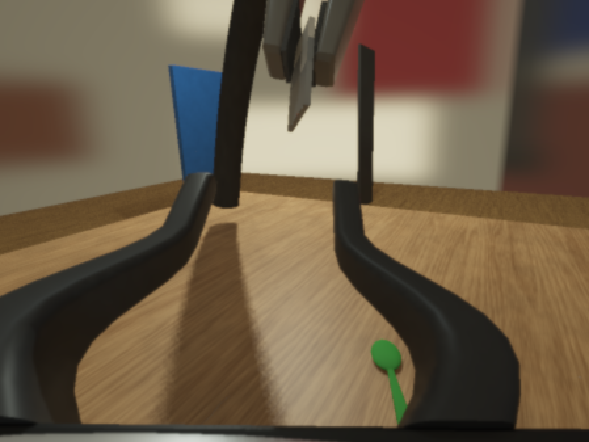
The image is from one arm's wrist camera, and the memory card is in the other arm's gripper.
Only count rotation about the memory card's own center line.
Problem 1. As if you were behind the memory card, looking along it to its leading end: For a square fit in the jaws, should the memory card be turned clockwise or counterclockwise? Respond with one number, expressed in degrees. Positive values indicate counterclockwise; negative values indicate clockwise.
-19
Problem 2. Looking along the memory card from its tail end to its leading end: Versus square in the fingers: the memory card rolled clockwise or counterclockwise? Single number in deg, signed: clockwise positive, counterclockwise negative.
-19
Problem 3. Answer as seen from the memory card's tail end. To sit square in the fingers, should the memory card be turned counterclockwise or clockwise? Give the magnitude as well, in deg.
clockwise, 19 deg
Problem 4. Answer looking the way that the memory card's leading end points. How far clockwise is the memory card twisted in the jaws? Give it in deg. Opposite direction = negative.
-19
